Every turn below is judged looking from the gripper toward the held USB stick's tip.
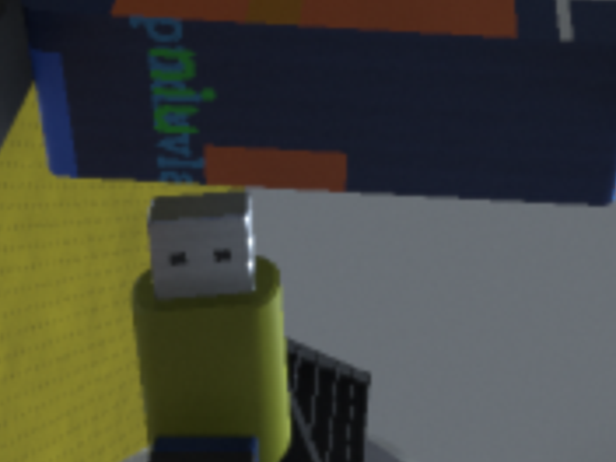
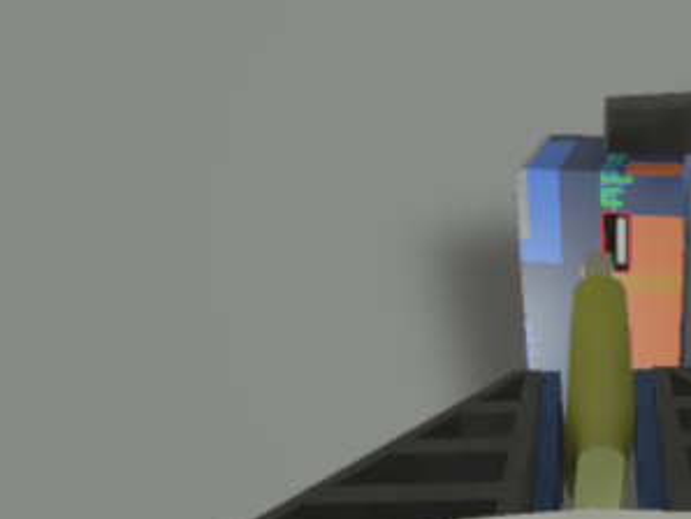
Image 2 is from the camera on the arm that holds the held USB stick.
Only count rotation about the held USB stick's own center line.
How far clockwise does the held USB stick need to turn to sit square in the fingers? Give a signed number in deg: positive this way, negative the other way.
-6
